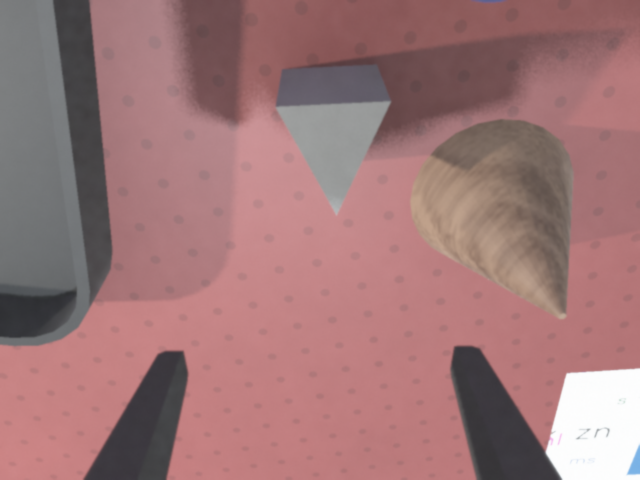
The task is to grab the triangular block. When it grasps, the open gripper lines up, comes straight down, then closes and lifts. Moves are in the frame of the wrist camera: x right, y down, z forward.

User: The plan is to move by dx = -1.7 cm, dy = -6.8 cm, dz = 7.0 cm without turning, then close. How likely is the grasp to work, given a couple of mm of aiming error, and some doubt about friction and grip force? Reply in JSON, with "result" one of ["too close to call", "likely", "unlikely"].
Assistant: {"result": "unlikely"}
